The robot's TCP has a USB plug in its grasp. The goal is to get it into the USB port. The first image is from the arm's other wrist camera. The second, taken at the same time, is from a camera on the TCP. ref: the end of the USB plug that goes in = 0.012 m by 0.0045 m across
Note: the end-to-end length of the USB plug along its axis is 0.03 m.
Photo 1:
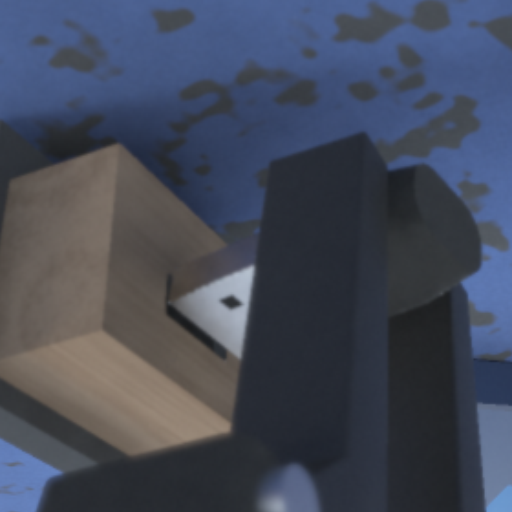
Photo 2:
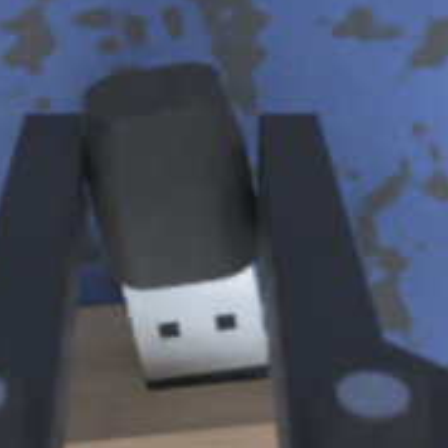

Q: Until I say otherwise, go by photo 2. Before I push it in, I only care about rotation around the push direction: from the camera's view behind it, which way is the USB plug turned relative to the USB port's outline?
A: Clockwise
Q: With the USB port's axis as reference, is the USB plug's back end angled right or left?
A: left
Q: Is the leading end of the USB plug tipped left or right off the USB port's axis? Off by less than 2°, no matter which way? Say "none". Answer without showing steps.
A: right
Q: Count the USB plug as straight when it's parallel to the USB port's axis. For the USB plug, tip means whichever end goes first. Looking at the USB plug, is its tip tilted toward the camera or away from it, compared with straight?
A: away
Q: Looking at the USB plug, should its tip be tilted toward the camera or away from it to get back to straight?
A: toward
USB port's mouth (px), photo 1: (197, 318)
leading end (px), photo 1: (207, 315)
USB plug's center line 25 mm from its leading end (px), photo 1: (408, 234)
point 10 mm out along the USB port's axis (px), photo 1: (282, 294)
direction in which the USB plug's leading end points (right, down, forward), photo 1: [-0.83, 0.38, 0.40]
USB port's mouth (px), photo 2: (207, 369)
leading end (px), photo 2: (207, 359)
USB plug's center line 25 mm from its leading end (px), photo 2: (160, 135)
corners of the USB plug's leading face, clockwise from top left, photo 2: (145, 353), (268, 335), (271, 365), (144, 383)
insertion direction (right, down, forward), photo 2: [0.00, 0.89, 0.46]
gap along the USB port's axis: 0.001 m
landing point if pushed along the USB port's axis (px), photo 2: (207, 369)
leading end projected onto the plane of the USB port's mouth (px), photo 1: (197, 318)
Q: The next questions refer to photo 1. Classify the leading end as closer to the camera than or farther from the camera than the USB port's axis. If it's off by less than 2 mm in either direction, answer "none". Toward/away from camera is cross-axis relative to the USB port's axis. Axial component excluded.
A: none
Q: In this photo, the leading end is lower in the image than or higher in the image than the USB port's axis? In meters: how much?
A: 0.000 m
